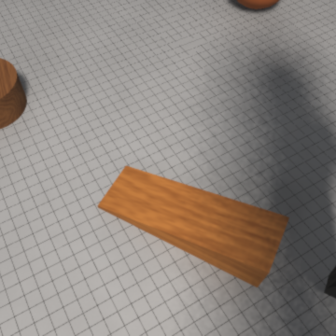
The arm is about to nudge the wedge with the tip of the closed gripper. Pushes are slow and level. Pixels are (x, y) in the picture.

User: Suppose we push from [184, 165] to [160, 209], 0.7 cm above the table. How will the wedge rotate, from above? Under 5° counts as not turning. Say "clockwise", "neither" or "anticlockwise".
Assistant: anticlockwise
